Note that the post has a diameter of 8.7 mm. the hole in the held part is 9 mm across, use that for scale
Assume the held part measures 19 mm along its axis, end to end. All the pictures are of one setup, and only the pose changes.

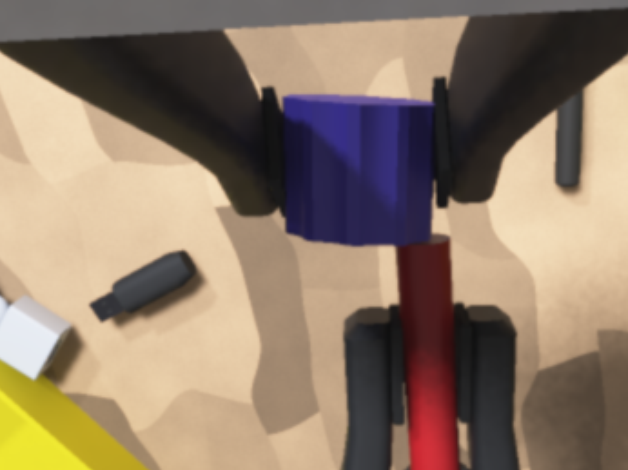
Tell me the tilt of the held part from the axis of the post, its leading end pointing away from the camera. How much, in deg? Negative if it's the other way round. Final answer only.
-1.5
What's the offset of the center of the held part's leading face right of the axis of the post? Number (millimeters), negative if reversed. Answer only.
-10
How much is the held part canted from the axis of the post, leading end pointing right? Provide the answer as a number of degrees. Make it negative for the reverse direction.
-5.6
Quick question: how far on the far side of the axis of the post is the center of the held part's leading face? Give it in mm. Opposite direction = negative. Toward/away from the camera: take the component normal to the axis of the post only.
-1

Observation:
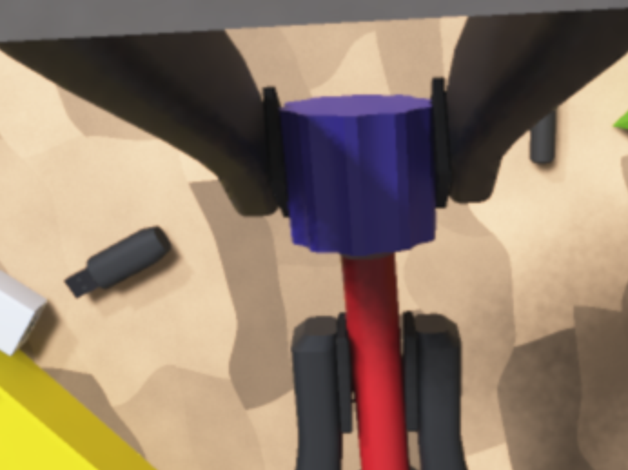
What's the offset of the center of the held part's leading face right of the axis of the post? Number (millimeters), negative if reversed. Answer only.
0
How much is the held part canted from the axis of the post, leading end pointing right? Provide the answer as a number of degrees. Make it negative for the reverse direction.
-1.4
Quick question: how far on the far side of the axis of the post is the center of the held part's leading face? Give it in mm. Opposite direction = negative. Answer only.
-2

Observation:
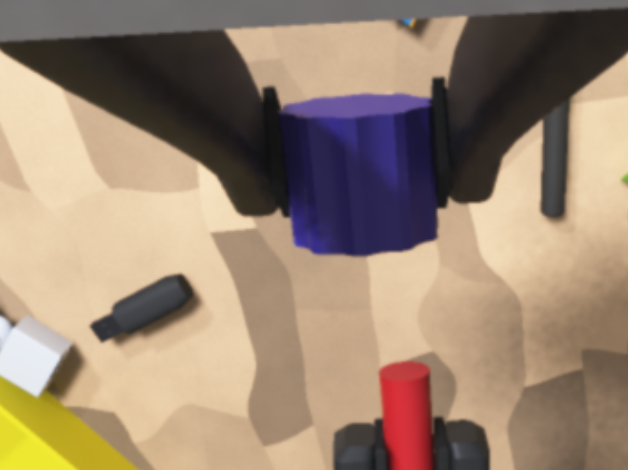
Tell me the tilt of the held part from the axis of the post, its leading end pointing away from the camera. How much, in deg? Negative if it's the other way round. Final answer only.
0.0
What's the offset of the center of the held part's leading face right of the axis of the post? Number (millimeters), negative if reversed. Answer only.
-4
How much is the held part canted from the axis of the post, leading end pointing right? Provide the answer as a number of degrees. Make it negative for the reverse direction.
0.0
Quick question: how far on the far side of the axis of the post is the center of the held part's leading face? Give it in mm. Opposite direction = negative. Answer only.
-4
